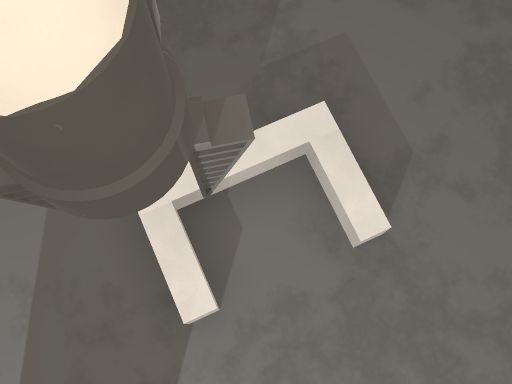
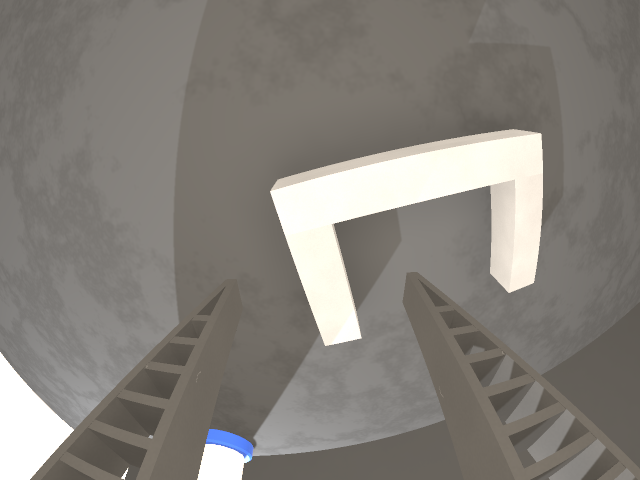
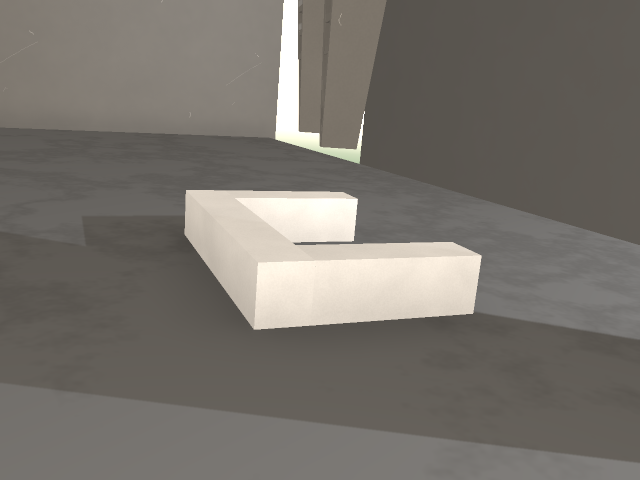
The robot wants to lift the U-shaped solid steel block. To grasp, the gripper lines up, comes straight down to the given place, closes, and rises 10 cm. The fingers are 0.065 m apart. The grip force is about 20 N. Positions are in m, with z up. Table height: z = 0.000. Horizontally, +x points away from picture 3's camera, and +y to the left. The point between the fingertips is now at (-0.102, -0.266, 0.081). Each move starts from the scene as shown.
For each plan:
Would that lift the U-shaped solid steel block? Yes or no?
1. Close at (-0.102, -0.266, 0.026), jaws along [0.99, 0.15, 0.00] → No
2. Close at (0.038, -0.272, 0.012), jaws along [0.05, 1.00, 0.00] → No
